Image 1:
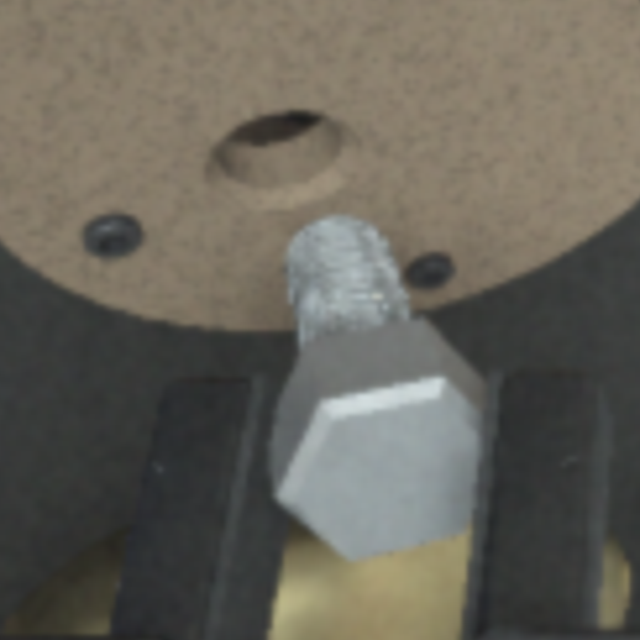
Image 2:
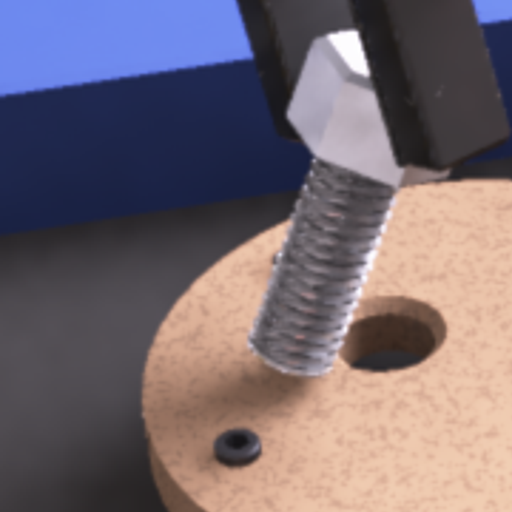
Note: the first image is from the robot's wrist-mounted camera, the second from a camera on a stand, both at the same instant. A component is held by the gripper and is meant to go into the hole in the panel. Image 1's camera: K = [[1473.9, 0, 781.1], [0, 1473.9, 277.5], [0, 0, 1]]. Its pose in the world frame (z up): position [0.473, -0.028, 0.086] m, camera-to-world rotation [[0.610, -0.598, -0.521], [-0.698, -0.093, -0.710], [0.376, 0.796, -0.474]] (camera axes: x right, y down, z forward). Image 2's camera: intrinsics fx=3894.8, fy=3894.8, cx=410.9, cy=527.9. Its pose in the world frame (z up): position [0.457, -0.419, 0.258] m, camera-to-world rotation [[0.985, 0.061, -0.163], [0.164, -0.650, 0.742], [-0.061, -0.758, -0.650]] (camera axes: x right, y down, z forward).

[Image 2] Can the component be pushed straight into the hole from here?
No. Tilt the component's back end 23.6° to the left and 10.8° nearer to the camera, pivoting on its tip. Shift the component 10.6 mm to the right and 6.4 mm further from the camera. Then push it straight in.
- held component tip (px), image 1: x=337, y=259
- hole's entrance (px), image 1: x=285, y=162
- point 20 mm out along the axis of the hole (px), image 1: x=337, y=344
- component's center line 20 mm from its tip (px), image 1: x=368, y=370
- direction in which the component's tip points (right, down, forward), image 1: [-0.37, -0.48, 0.79]
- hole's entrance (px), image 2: x=384, y=333
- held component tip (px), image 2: x=288, y=355
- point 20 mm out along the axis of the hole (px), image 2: x=372, y=184
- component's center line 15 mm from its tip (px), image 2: x=333, y=234
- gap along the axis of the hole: 3.2 mm
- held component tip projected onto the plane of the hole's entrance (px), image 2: x=291, y=378
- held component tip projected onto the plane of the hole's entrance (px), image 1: x=330, y=233
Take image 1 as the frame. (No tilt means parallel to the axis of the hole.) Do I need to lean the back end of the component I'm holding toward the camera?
No.
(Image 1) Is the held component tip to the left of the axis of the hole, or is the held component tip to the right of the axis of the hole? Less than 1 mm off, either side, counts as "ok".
right
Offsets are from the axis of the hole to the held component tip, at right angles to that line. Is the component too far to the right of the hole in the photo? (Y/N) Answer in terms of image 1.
Y
